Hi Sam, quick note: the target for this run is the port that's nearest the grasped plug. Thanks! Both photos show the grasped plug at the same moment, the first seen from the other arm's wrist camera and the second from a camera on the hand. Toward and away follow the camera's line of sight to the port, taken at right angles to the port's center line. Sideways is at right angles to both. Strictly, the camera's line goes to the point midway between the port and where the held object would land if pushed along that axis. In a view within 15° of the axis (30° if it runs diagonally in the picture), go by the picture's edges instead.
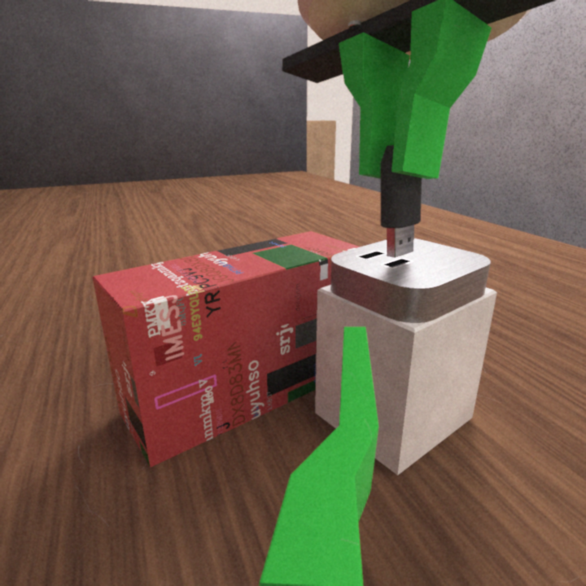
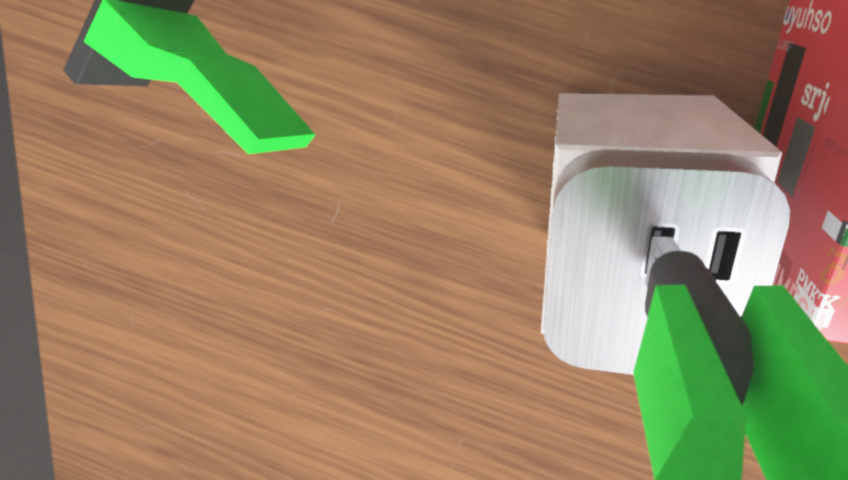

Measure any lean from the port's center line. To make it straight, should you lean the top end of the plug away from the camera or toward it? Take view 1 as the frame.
toward
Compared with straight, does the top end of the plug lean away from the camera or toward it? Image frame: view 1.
away
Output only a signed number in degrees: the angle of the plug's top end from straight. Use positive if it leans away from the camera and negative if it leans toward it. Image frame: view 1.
3
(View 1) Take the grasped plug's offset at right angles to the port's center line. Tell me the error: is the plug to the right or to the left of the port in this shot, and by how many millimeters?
To the right, 1 millimeter
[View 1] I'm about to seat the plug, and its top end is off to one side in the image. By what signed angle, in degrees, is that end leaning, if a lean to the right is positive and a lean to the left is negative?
-4°
